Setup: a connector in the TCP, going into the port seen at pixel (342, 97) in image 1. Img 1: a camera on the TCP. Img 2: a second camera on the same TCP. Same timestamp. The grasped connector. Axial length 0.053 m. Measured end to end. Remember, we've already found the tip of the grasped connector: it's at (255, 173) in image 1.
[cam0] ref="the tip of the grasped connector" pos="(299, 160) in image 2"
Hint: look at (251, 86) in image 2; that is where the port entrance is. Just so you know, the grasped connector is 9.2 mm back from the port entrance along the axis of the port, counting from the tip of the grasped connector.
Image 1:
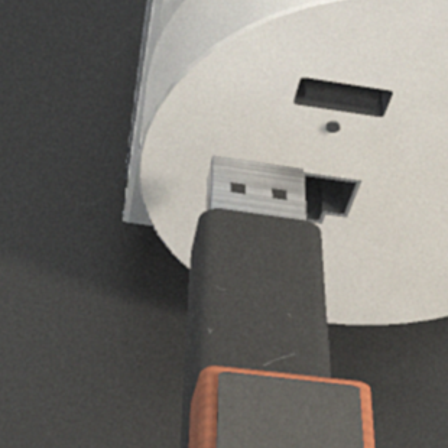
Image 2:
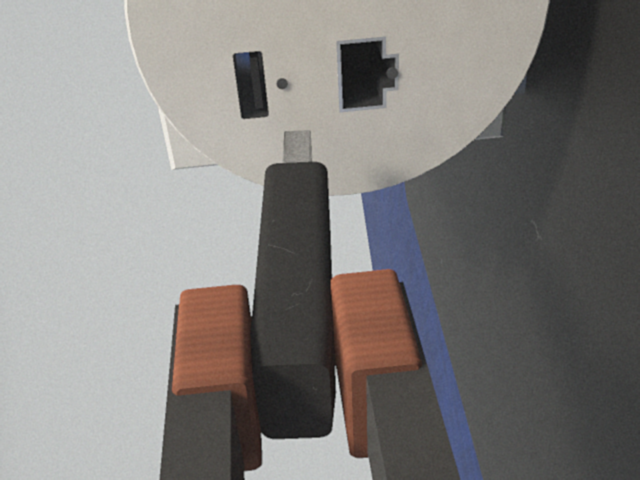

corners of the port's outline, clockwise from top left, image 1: (300, 76), (394, 90), (383, 118), (292, 104)
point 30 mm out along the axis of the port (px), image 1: (352, 280)
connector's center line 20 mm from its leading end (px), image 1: (255, 289)
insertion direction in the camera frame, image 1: [0.01, -0.77, 0.63]
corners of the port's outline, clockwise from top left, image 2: (232, 53), (262, 50), (269, 116), (241, 119)
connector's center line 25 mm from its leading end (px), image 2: (297, 251)
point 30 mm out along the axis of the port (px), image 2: (256, 180)
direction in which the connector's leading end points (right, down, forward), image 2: [-0.01, -0.62, 0.79]
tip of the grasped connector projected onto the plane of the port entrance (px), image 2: (295, 134)
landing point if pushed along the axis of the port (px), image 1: (256, 123)
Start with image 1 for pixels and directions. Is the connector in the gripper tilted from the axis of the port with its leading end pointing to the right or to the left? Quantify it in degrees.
left, 1°
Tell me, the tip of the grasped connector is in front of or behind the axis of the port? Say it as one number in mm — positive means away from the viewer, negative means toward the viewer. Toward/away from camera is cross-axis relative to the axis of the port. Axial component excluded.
4
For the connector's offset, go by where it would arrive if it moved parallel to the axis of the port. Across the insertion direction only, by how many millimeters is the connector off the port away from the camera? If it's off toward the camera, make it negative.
+4 mm
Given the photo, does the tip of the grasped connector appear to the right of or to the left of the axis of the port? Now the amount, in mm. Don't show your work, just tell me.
left, 12 mm
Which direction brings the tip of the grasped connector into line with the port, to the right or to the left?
right
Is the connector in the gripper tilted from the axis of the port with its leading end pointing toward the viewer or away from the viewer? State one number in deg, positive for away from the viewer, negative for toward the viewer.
5
